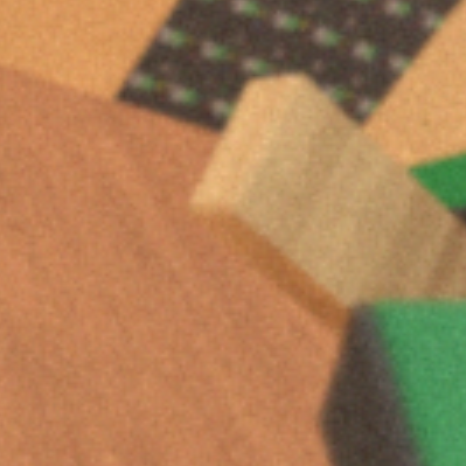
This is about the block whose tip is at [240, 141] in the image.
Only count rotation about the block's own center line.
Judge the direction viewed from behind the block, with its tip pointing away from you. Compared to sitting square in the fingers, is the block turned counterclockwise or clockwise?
Counterclockwise
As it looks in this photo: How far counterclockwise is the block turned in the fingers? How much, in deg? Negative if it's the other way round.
-5
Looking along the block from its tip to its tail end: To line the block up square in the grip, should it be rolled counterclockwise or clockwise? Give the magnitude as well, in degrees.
Counterclockwise, 5°
